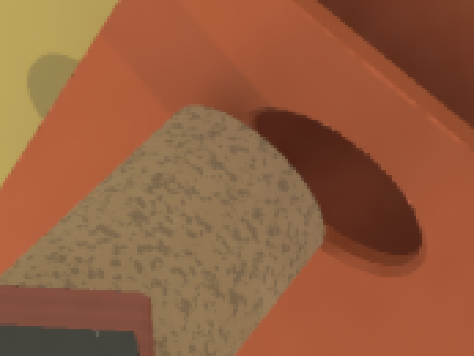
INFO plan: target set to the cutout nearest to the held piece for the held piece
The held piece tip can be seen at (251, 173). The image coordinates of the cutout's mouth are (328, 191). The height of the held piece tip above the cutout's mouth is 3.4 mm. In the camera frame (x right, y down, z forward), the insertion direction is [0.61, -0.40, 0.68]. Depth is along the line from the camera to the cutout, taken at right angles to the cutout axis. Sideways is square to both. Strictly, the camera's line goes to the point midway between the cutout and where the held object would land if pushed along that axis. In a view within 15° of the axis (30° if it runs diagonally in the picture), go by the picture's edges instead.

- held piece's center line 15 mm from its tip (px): (194, 235)
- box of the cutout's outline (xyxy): [244, 114, 418, 269]
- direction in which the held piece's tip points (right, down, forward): [0.61, -0.40, 0.68]
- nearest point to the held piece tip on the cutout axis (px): (317, 205)
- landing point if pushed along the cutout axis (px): (263, 160)
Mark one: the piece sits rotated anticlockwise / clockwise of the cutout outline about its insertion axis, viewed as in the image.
clockwise
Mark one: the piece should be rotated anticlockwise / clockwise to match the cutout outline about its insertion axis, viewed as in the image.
anticlockwise
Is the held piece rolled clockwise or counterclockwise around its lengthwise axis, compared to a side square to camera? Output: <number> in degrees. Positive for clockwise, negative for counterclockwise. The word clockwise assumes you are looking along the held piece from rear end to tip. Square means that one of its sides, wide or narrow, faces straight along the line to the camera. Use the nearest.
3
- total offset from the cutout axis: 9.2 mm
